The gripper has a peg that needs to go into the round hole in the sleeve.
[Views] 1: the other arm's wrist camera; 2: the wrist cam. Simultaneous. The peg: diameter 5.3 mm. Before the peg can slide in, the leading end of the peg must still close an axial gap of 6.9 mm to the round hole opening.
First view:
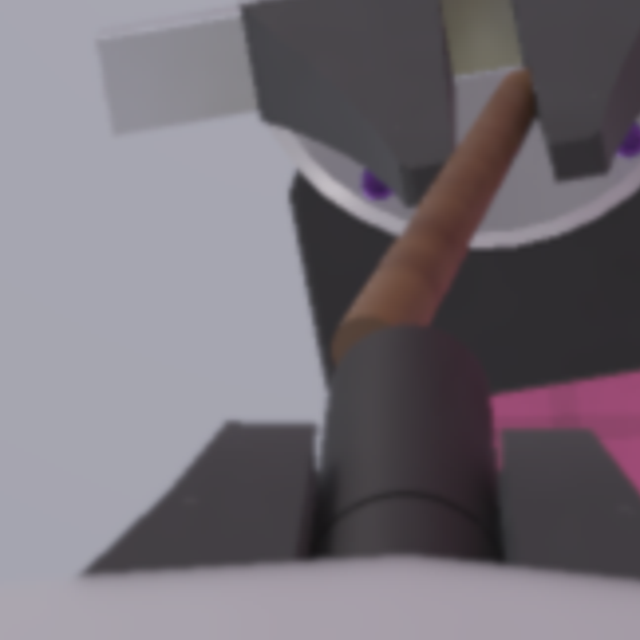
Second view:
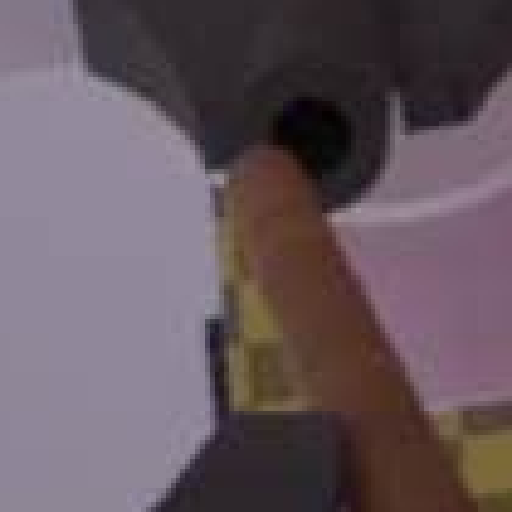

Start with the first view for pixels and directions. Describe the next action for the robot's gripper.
Swing the peg's rear end 12.4 deg to the left and 2.2 deg further from the camera, pivoting on its leading end. Move the peg 2.9 mm to the right and 0.5 mm further from the camera. Then guide it straight in.
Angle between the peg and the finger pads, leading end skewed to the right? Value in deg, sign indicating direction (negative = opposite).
-12.6
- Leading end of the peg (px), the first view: (368, 352)
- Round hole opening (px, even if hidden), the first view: (409, 406)
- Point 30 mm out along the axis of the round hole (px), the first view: (412, 248)
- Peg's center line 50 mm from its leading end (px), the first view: (495, 139)
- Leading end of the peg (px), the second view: (264, 187)
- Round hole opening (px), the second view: (311, 137)
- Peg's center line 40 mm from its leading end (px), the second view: (386, 460)
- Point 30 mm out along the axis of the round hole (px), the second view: (279, 309)
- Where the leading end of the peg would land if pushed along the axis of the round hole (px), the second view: (272, 153)
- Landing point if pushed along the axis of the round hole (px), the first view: (365, 395)
